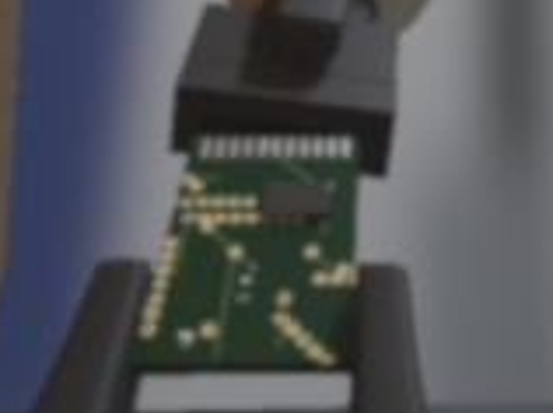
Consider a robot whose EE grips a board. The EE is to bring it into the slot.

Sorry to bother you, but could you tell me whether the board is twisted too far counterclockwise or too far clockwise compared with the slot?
Counterclockwise

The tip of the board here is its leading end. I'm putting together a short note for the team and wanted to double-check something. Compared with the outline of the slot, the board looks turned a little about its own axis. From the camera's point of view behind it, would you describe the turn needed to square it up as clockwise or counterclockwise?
Clockwise

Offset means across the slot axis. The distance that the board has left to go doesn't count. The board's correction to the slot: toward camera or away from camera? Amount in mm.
Away from camera, 6 mm.

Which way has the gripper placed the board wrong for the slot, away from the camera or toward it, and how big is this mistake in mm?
Toward the camera, 6 mm.

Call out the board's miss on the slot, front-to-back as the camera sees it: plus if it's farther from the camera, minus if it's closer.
-6 mm

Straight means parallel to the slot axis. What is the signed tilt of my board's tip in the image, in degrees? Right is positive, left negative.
-2°

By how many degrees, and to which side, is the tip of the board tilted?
2° to the left

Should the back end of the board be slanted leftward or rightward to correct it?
It should be slanted leftward.
